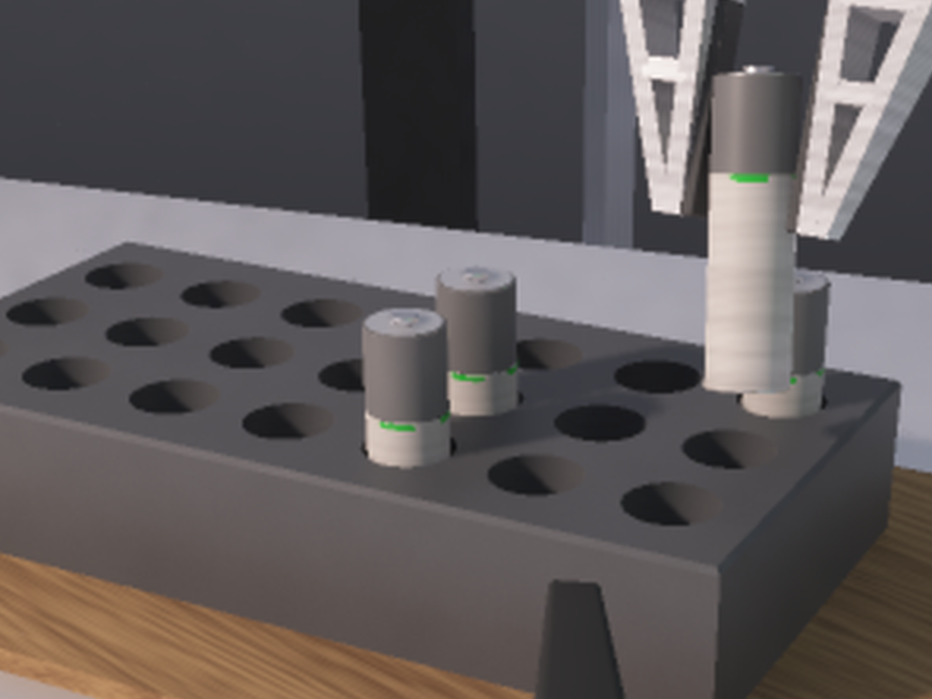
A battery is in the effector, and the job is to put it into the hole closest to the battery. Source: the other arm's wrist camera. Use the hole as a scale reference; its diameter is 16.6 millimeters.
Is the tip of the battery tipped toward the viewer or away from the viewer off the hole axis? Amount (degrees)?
Toward, 16°
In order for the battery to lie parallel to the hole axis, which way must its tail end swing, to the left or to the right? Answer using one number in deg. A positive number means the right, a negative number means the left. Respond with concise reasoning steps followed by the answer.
Tip at (747, 389)
50 mm back along its center line: (757, 74)
If it were straight, that would be at (765, 83)
The difference has a component of 7.6 px to the left
At about 6.41 px/mm, that's 7.6 / 6.41 = 1.2 mm
Its tail end leans asin(1.2 / 50) = 1° that way, so its tip points to the right
=> 1
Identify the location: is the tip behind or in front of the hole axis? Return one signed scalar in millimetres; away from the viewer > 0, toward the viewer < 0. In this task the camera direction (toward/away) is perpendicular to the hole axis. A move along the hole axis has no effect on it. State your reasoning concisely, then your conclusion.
Tip at (747, 389), hole at (729, 448)
Gap along the axis ≈ 12.9 mm
Pushed straight in, it lands at (743, 460)
Its miss has a component of 11.0 px toward the viewer
Scale that way ≈ 2.37 px/mm
Offset = 11.0 / 2.37 = 4.6 mm
=> -4.6
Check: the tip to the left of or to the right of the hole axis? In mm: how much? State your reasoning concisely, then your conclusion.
Tip at (747, 389), hole at (729, 448)
Gap along the axis ≈ 12.9 mm
Pushed straight in, it lands at (743, 460)
Its miss has a component of 14.1 px to the right
Scale that way ≈ 5.86 px/mm
Offset = 14.1 / 5.86 = 2.4 mm
=> Right, 2.4 mm
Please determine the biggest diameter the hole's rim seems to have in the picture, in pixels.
96 px
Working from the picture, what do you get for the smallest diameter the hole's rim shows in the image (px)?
39 px
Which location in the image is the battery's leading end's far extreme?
(747, 385)
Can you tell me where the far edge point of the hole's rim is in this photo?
(730, 430)
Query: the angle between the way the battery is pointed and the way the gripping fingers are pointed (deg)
9°
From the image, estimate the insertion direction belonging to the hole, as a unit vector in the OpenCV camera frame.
[0.00, 0.86, 0.52]
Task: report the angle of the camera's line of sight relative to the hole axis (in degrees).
66°
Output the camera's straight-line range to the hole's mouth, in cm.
34.1 cm
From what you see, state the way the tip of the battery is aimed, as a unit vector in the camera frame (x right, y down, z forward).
[-0.01, 0.97, 0.26]
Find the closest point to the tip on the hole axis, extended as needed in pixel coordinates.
(733, 378)
